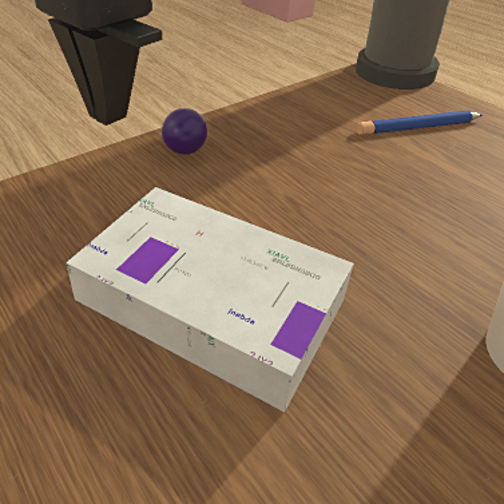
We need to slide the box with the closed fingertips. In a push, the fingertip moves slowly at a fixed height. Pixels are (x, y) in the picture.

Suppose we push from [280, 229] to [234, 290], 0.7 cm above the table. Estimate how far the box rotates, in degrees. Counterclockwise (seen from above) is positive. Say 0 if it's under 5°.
-15
